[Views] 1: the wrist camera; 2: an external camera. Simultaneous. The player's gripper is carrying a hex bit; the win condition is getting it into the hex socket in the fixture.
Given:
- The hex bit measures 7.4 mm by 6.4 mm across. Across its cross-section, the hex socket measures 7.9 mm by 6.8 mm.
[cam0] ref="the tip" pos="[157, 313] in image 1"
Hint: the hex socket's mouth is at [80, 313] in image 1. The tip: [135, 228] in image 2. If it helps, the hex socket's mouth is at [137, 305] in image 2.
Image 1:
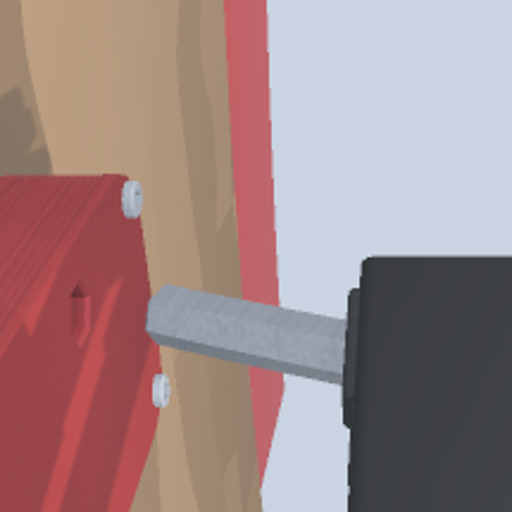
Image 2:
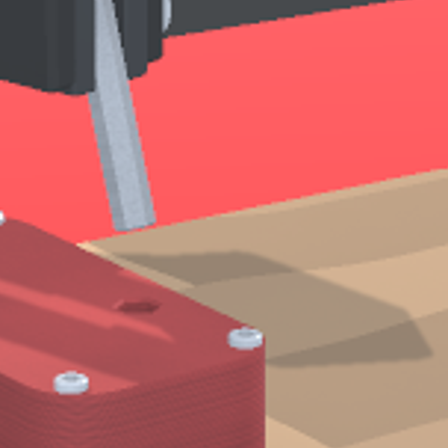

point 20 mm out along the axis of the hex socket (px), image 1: [230, 315]
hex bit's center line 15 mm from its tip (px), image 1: [270, 337]
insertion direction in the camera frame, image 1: [-1.00, 0.00, 0.00]
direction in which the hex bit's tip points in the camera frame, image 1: [-0.96, -0.15, 0.25]
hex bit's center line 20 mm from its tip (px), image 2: [113, 114]
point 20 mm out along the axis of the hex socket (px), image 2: [136, 195]
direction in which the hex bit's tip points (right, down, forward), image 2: [0.21, 0.97, 0.13]
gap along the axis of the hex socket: 12 mm
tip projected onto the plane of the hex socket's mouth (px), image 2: [136, 293]
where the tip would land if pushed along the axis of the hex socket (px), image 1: [64, 311]

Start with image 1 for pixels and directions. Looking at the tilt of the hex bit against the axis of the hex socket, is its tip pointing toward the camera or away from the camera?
away

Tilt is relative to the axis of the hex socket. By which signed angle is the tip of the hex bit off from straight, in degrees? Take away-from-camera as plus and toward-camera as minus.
+13.7°

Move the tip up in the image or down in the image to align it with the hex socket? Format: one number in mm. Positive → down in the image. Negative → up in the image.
0

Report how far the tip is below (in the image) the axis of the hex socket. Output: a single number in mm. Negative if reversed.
0

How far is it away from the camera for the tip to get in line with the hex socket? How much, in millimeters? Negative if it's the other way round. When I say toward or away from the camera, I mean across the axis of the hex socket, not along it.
6

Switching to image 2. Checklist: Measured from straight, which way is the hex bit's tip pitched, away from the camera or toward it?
The tip is pitched 13.3° toward the camera.

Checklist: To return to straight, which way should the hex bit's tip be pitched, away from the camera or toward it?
The tip should be pitched 13.3° away from the camera.
